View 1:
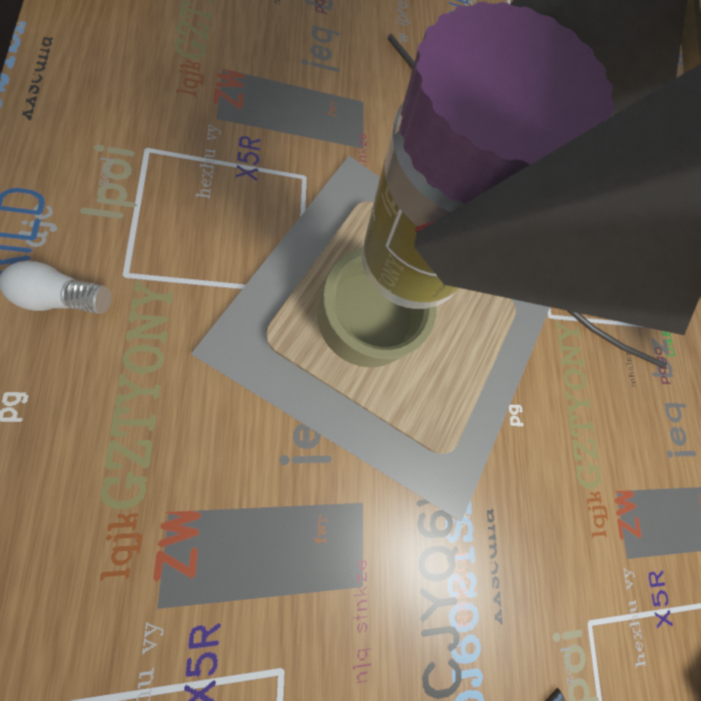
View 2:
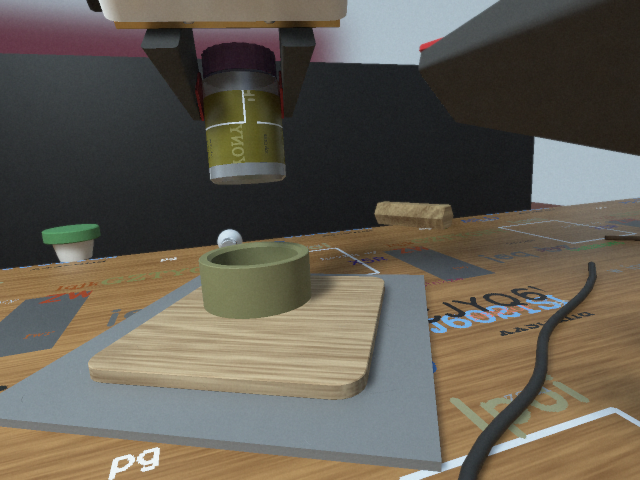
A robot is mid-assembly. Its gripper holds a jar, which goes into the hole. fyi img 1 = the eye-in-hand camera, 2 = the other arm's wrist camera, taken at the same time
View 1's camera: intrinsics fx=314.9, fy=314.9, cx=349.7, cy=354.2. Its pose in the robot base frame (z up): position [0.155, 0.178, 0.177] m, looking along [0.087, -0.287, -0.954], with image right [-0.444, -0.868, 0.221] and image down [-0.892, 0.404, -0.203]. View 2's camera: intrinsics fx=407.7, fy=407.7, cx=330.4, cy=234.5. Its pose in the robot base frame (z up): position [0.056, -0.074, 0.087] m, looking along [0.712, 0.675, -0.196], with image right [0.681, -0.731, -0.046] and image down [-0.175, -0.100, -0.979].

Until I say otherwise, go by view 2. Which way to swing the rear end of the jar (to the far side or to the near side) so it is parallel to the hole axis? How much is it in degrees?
7° to the near side

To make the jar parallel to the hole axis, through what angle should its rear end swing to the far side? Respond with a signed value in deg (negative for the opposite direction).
-7

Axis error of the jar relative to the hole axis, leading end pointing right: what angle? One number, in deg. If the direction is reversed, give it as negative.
0
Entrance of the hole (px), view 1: (382, 300)
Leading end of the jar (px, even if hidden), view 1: (412, 261)
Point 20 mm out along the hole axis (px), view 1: (397, 283)
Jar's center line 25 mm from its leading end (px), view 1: (436, 219)
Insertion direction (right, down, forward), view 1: [-0.22, 0.20, 0.95]
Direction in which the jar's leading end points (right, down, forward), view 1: [-0.10, 0.23, 0.97]
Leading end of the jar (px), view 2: (249, 181)
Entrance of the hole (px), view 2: (255, 252)
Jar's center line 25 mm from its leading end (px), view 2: (245, 134)
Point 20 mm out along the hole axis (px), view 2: (251, 217)
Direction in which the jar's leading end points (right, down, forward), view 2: [0.07, 0.99, 0.08]
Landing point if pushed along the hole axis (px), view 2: (255, 252)
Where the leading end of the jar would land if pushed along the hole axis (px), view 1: (380, 299)

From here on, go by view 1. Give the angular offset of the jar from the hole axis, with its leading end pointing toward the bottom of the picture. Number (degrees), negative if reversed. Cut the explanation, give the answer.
1

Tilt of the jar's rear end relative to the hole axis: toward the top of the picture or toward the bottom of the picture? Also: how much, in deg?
1° up
